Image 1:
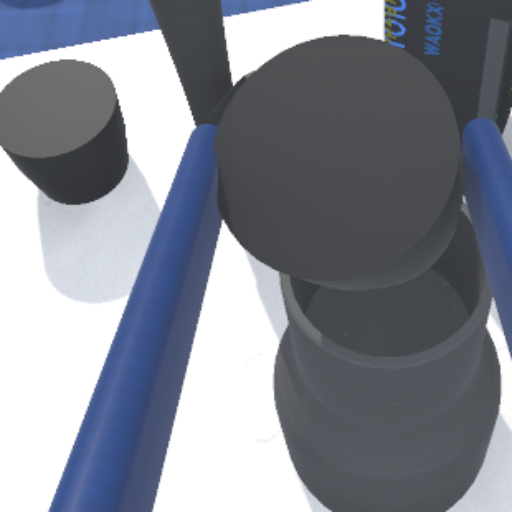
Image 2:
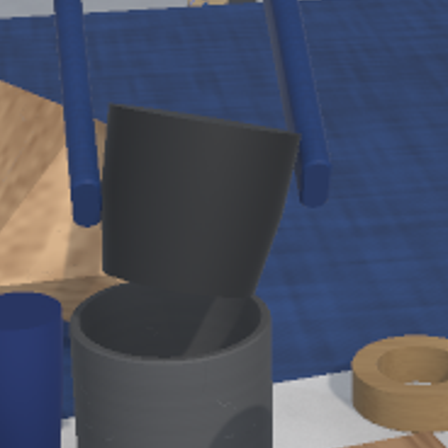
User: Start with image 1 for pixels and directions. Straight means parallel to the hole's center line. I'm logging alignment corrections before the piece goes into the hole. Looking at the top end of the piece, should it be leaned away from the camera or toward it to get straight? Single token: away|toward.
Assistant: away
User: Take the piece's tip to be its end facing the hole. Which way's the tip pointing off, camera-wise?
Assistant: Away from the camera.
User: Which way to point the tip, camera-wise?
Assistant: Toward the camera.
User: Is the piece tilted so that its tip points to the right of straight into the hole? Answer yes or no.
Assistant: yes
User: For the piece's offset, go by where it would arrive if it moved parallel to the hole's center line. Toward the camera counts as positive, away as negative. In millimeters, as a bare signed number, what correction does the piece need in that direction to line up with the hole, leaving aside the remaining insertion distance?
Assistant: 5.4
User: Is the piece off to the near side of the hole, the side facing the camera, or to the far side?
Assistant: far
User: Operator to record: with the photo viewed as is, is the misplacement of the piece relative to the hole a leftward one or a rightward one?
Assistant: Leftward
